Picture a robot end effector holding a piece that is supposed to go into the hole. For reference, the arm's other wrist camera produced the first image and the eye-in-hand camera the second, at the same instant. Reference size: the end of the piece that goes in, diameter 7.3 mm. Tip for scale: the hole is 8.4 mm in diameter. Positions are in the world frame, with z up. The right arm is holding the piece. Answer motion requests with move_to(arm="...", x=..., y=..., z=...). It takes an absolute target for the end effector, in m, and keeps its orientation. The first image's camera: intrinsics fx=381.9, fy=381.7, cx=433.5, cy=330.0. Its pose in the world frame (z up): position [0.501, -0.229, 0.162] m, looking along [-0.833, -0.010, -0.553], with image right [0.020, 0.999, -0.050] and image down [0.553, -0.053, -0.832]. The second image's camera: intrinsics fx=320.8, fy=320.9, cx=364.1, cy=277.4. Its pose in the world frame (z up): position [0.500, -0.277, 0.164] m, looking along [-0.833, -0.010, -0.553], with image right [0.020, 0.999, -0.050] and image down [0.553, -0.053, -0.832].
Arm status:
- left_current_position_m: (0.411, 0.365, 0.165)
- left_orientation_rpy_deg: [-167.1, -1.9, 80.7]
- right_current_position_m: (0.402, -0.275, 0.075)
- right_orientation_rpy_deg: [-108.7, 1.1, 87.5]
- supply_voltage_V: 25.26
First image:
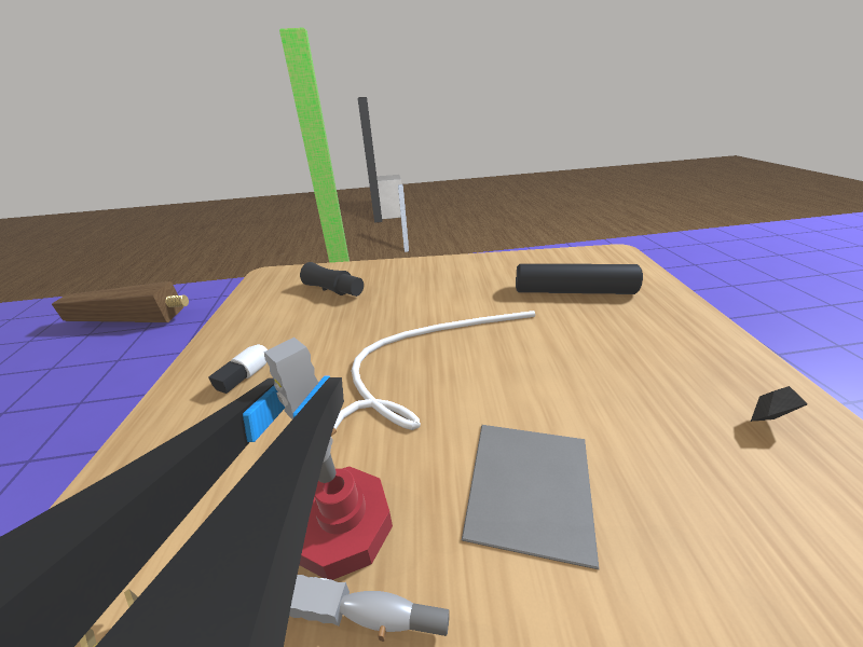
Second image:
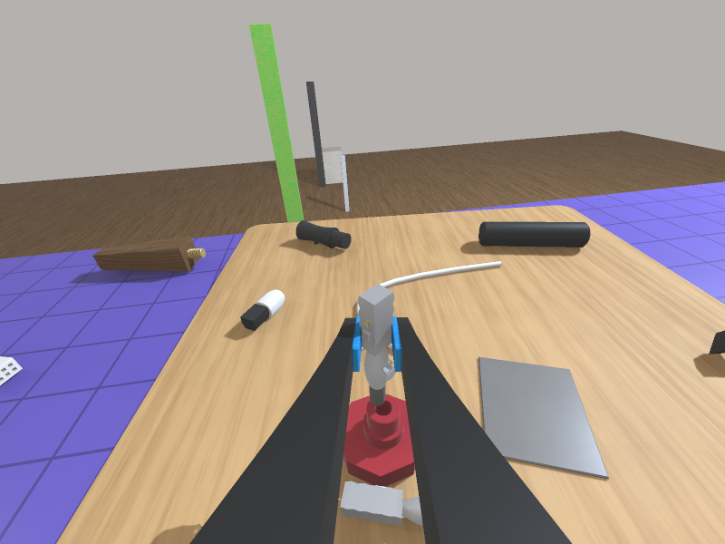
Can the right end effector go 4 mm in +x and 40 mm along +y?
move_to(arm="right", x=0.406, y=-0.235, z=0.075)

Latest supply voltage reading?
25.26 V
